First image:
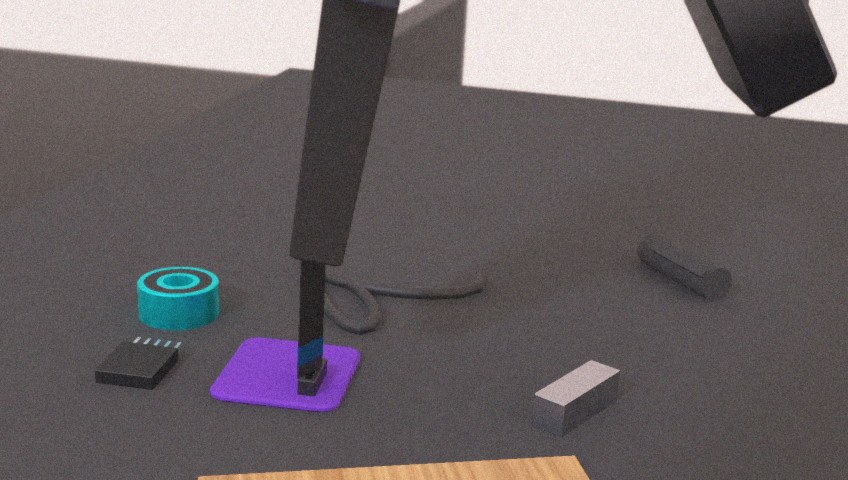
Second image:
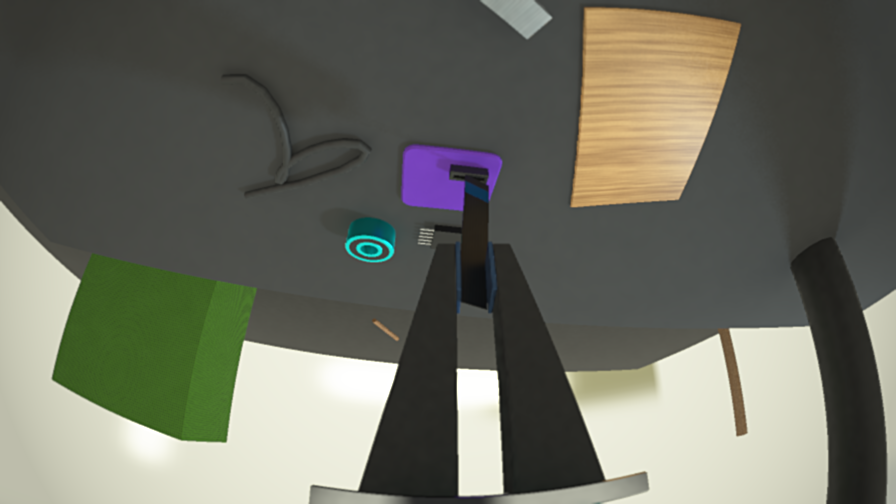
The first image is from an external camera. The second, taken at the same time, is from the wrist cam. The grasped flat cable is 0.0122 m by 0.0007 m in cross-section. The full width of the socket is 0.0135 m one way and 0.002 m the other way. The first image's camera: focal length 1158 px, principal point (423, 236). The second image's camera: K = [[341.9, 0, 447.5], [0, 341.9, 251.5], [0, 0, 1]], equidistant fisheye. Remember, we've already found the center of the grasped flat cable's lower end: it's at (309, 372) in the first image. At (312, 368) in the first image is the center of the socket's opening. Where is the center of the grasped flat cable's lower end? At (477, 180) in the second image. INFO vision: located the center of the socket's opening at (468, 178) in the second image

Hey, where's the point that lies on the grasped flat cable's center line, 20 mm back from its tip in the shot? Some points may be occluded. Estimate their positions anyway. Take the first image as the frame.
(311, 310)

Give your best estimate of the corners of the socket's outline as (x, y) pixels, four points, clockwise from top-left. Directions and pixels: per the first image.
(314, 358), (321, 359), (310, 378), (304, 377)

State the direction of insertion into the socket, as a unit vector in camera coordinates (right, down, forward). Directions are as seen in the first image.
[-0.05, 0.94, 0.33]

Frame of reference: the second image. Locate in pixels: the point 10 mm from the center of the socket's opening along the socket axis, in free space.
(469, 195)

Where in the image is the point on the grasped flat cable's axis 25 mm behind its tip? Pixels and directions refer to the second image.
(475, 226)

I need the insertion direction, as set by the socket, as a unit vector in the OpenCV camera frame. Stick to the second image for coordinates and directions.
[0.02, -0.85, 0.52]

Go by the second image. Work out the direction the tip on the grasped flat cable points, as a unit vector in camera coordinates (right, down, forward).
[0.08, -0.85, 0.53]

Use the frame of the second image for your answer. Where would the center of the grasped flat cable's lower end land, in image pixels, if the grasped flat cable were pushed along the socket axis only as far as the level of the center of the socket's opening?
(477, 179)

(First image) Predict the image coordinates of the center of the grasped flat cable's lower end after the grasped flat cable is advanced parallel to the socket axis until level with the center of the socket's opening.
(309, 373)

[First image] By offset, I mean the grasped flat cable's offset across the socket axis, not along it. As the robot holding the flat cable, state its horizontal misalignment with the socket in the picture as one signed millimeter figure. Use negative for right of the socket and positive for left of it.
+0.9 mm

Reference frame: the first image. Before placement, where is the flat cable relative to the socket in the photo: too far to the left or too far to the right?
It's too far to the left.

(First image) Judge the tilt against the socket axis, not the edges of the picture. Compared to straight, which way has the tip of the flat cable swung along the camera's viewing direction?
Toward the camera

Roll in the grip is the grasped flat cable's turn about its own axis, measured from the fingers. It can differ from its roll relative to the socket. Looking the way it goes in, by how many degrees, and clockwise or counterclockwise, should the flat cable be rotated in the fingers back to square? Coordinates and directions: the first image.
It should be rotated 30° counterclockwise back to square.

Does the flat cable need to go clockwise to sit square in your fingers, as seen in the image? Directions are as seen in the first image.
No

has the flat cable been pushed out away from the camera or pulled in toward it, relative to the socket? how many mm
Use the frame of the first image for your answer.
pulled in toward the camera, 3.6 mm

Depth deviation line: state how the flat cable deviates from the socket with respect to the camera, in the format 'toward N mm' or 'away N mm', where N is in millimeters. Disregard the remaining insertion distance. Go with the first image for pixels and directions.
toward 3.6 mm

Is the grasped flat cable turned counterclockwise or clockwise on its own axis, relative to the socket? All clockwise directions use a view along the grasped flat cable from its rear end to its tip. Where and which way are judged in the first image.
Clockwise

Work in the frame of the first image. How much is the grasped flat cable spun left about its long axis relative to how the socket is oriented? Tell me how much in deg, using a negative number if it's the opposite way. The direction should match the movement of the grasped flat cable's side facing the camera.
23
